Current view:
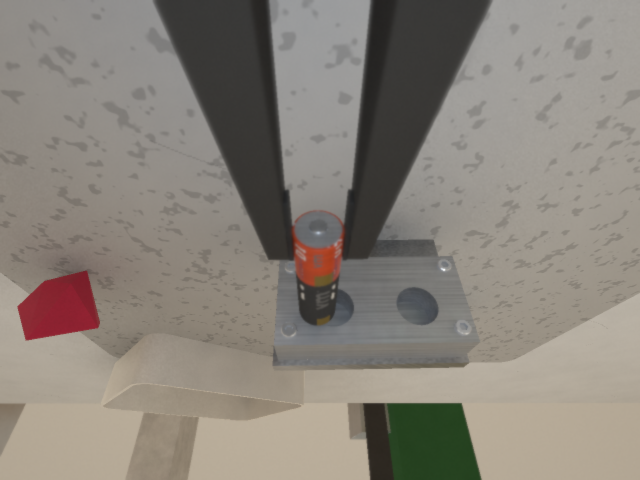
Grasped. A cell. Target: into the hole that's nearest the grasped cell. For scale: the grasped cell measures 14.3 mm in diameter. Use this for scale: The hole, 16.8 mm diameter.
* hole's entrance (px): [333, 306]
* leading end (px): [317, 308]
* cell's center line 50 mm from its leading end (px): [318, 228]
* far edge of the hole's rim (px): [334, 288]
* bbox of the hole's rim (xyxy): [312, 288, 354, 326]
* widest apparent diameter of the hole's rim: 42 px
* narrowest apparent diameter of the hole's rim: 38 px
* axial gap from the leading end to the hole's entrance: 0.2 cm
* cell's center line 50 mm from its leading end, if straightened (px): [318, 228]
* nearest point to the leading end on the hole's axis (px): [333, 304]
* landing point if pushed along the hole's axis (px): [317, 310]
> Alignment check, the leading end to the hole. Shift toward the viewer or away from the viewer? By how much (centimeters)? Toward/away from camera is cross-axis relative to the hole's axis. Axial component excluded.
away, 0.2 cm
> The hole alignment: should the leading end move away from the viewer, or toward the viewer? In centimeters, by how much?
away, 0.2 cm
